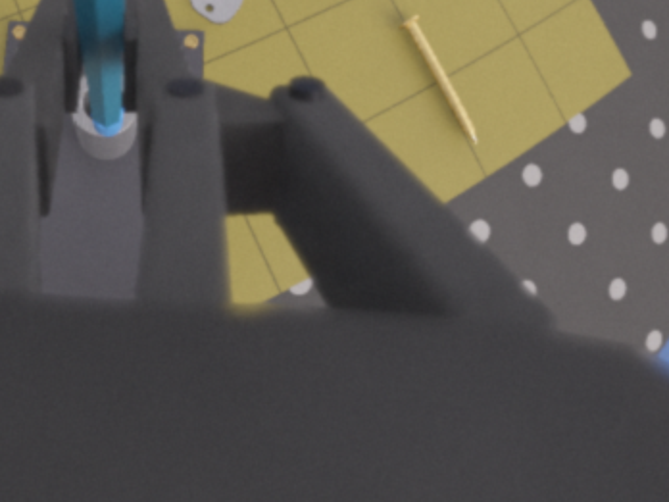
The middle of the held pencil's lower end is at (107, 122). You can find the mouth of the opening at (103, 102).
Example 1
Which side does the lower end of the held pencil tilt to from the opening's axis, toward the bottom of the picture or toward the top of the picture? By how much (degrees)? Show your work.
Lower end at (107, 122)
50 mm back along its center line: (104, 78)
If it were straight, that would be at (104, 75)
The difference has a component of 3.0 px toward the bottom of the picture
At about 4.53 px/mm, that's 3.0 / 4.53 = 0.7 mm
Its tail end leans asin(0.7 / 50) = 1° that way, so its lower end points toward the top of the picture
=> 1° up
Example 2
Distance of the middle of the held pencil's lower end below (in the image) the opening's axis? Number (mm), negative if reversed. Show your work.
Lower end at (107, 122), opening at (103, 102)
Gap along the axis ≈ 34.0 mm
Pushed straight in, it lands at (109, 143)
Its miss has a component of 41.2 px toward the bottom of the picture
Scale that way ≈ 2.98 px/mm
Offset = 41.2 / 2.98 = 13.8 mm
=> 13.8
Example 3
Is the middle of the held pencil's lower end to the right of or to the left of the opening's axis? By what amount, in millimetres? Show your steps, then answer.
Lower end at (107, 122), opening at (103, 102)
Gap along the axis ≈ 34.0 mm
Pushed straight in, it lands at (109, 143)
Its miss has a component of 5.7 px right
Scale that way ≈ 3.07 px/mm
Offset = 5.7 / 3.07 = 1.9 mm
=> 1.9 mm right
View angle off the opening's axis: 13°
